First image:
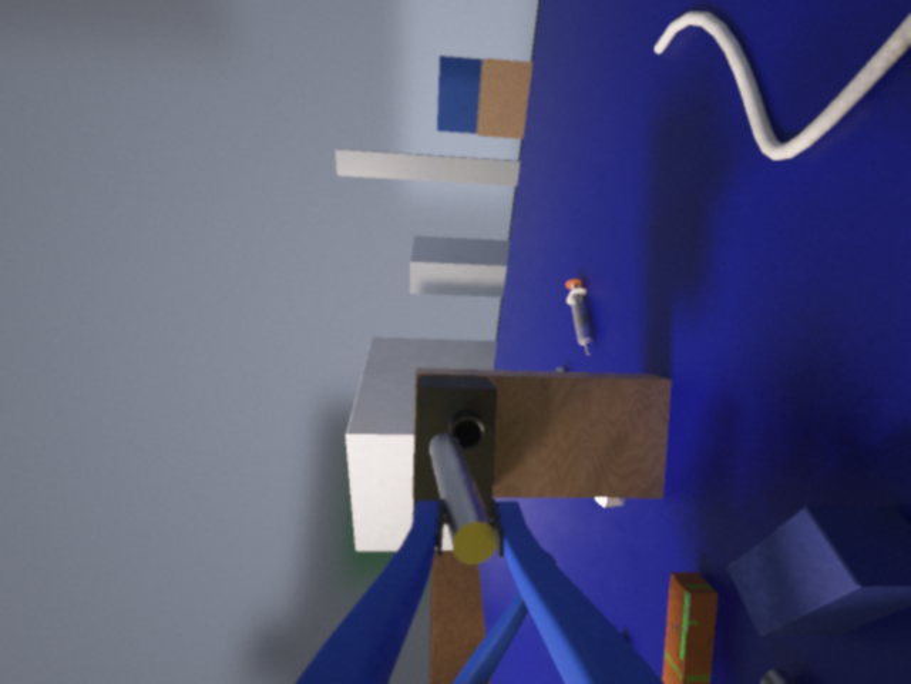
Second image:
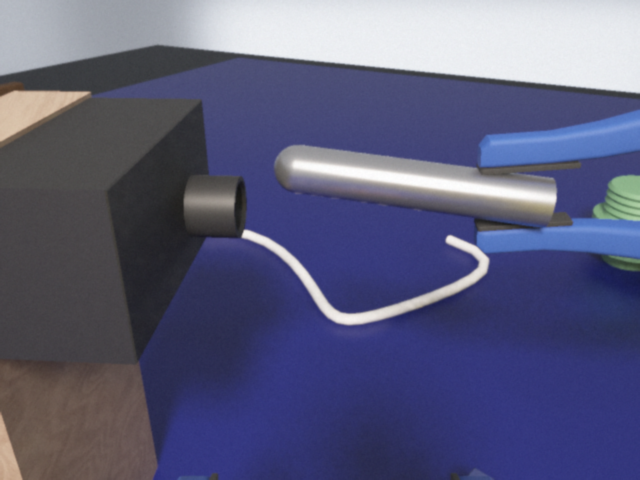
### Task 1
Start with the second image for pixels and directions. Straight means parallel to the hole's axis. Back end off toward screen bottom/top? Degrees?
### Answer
Toward screen bottom, 6°

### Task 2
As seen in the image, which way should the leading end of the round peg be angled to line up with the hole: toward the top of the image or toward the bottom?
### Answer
bottom

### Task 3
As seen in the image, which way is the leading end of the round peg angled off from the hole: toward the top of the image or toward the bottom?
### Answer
top

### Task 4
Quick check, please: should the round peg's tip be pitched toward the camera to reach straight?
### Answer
Yes

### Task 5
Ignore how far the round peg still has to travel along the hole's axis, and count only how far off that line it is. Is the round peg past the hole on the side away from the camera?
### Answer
No

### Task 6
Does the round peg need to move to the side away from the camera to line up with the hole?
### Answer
Yes

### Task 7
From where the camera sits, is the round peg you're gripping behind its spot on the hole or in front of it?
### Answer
In front

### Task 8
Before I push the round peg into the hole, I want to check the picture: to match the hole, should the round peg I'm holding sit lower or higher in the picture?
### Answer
lower

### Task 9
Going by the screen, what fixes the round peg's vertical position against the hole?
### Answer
Bring it lower

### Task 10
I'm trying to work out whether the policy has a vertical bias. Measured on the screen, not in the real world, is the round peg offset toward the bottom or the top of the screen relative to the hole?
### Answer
Top
